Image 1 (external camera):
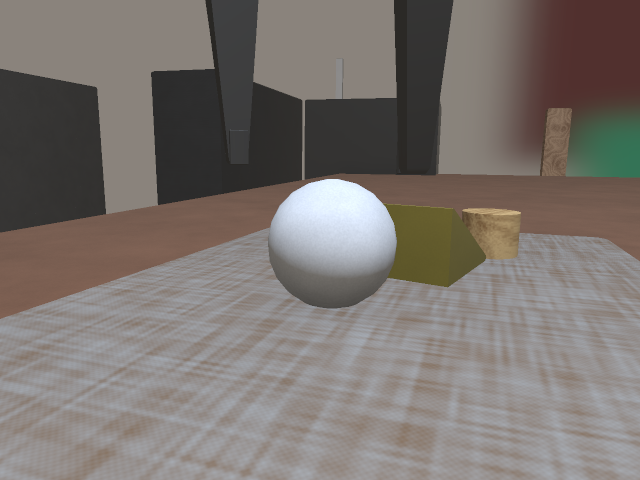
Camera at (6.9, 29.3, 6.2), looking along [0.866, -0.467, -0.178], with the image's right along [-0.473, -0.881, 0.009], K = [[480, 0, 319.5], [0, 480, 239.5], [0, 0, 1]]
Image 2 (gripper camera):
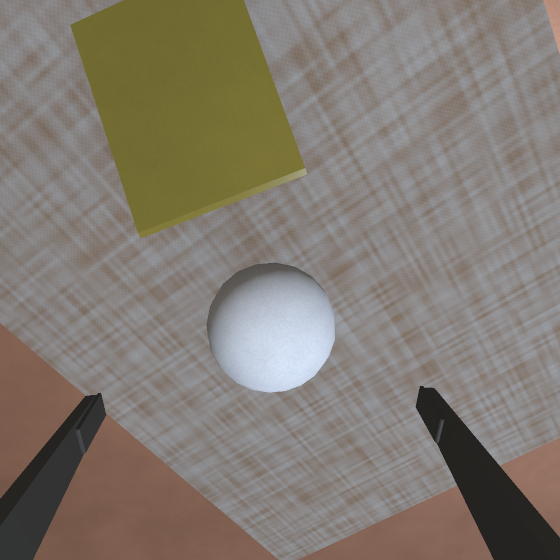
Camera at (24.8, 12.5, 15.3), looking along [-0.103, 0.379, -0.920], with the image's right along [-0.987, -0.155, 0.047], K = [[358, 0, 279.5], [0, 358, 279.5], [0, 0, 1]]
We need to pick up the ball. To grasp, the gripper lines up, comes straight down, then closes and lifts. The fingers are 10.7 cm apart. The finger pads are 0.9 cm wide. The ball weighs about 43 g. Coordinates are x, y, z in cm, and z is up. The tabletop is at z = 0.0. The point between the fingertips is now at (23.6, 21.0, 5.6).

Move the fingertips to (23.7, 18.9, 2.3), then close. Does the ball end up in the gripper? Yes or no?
Yes

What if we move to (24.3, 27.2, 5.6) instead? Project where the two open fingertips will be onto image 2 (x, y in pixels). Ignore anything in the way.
(89, 524) and (355, 513)

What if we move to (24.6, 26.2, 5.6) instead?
(80, 506) and (354, 496)

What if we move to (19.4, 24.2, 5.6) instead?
(220, 479) and (492, 470)

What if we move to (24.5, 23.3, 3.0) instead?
(108, 401) and (358, 395)

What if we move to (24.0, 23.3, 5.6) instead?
(93, 454) and (386, 445)

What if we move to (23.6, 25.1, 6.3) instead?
(99, 507) and (392, 496)

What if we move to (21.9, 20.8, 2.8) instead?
(174, 357) and (429, 352)

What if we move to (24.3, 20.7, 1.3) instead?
(126, 328) and (366, 325)
